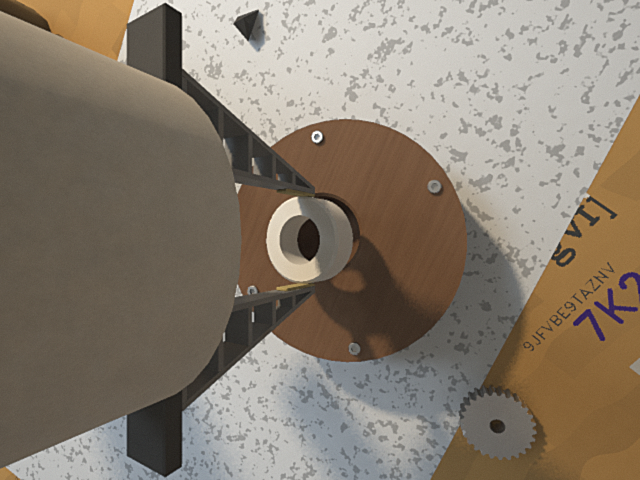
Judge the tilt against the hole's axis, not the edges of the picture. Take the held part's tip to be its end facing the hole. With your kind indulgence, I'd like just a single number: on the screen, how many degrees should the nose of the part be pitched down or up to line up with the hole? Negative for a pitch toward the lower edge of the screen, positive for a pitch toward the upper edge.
+6°
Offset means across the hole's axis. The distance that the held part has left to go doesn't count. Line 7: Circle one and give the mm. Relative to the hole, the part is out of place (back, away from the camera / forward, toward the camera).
Forward, toward the camera, 1.2 mm
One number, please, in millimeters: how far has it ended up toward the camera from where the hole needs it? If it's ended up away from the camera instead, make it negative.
+1.2 mm
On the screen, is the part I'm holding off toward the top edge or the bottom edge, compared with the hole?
bottom
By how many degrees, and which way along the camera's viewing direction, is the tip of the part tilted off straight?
14° toward the camera
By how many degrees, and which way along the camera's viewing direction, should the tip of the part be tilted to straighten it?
14° away from the camera
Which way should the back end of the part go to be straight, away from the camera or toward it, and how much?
Toward the camera, 14 degrees.
